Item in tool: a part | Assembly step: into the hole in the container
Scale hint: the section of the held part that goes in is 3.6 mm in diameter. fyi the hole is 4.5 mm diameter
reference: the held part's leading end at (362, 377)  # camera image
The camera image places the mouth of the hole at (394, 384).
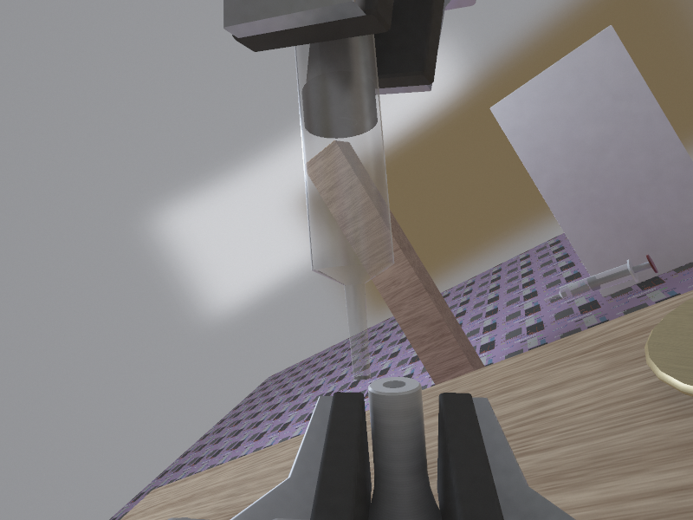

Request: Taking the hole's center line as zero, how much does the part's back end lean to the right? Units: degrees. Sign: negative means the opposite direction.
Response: -0.6
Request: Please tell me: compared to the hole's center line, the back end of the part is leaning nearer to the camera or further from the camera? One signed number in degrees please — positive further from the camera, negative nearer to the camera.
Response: 3.2
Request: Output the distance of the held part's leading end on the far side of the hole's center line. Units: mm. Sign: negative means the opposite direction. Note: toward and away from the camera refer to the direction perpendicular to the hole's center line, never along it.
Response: -9
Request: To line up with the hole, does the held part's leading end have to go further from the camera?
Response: yes
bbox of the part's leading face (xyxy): [353, 375, 370, 379]
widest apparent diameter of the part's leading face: 17 px
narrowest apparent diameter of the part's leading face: 4 px
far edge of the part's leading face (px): (362, 375)
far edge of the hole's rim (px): (393, 380)
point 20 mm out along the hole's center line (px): (386, 280)
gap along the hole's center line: 4 mm
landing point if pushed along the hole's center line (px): (364, 403)
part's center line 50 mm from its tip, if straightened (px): (340, 84)
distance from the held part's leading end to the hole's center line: 11 mm
